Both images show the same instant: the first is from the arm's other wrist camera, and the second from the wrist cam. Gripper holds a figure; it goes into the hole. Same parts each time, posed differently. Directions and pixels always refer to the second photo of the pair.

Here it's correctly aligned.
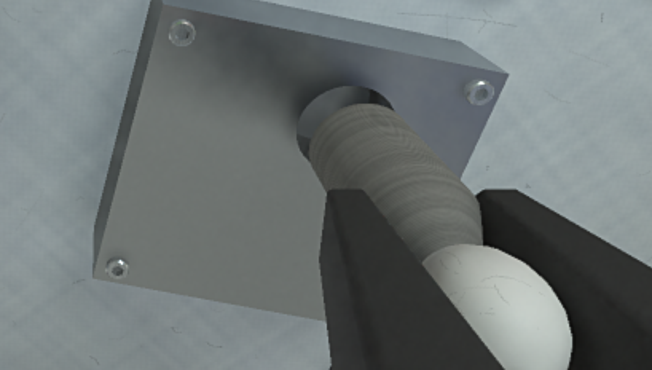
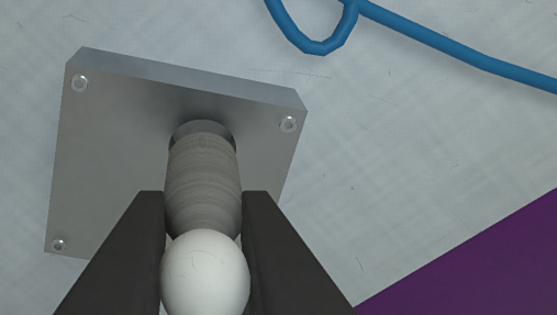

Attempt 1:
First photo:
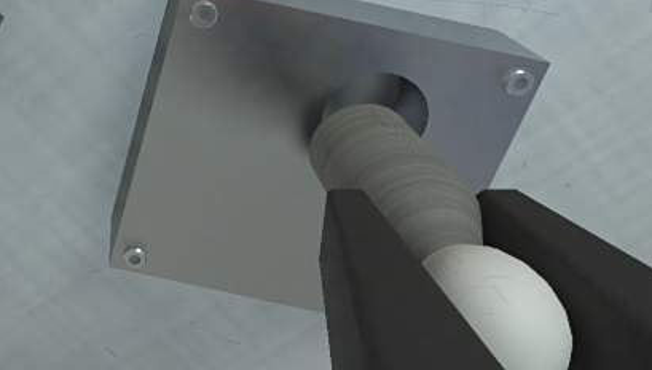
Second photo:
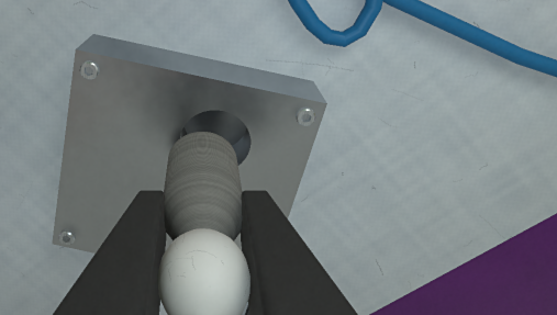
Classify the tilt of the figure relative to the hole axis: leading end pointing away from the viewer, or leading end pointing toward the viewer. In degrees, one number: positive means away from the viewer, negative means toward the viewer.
0
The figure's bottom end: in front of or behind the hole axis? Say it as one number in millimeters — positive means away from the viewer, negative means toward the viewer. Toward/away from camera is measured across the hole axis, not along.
5.3
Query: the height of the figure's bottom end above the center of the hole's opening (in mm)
3.3 mm

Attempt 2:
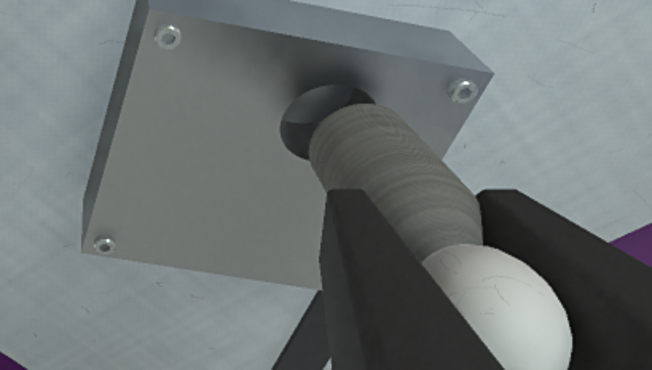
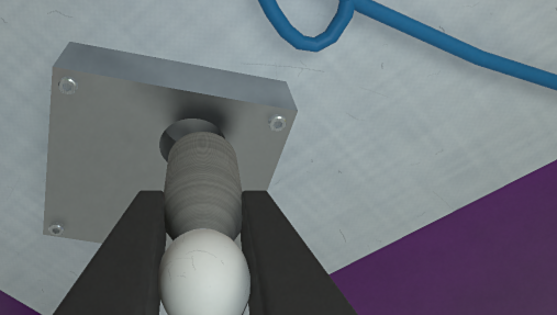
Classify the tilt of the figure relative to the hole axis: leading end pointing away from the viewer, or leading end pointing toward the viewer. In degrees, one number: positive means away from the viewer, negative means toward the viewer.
8
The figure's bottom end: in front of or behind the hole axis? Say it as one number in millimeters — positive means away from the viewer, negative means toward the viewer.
-1.1
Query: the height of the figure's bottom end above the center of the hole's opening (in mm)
9.0 mm

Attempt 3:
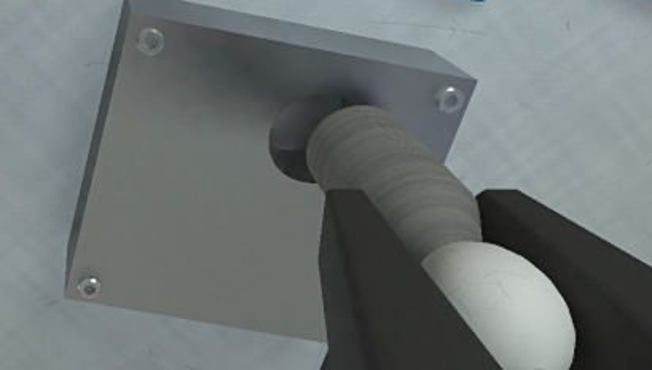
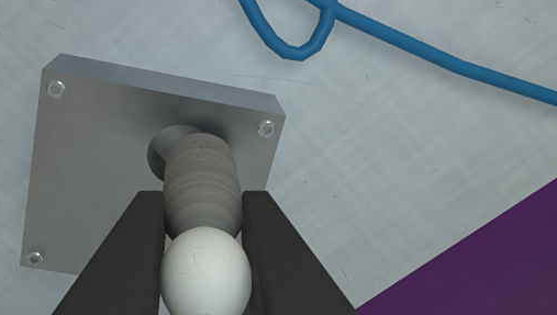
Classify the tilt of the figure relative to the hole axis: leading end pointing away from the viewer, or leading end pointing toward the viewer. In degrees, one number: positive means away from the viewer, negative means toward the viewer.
-1
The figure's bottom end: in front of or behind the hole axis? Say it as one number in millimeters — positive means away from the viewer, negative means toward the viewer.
-0.5
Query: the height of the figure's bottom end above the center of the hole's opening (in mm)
5.1 mm
